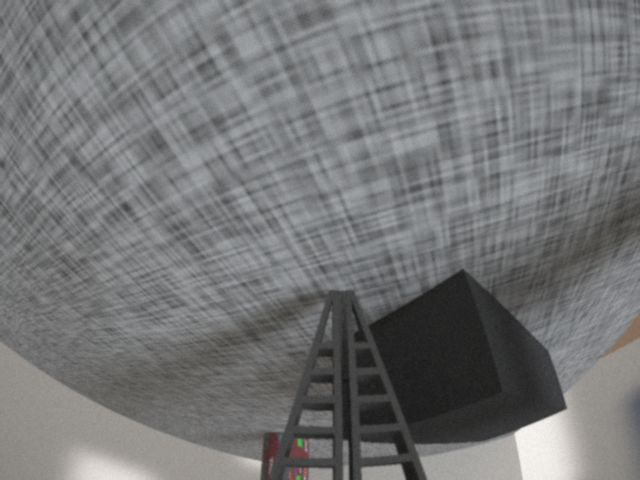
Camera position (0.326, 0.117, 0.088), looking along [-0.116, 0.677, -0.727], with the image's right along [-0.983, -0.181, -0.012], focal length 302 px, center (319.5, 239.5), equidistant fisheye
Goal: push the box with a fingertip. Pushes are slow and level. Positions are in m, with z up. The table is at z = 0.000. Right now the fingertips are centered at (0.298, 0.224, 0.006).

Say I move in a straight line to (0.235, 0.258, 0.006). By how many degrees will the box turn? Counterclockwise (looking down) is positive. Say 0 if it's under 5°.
0

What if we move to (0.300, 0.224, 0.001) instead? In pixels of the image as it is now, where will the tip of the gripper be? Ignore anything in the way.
(336, 284)

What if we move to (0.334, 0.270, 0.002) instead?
(260, 324)

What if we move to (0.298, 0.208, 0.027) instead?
(353, 313)

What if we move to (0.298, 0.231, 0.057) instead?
(340, 408)

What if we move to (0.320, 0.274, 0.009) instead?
(282, 343)
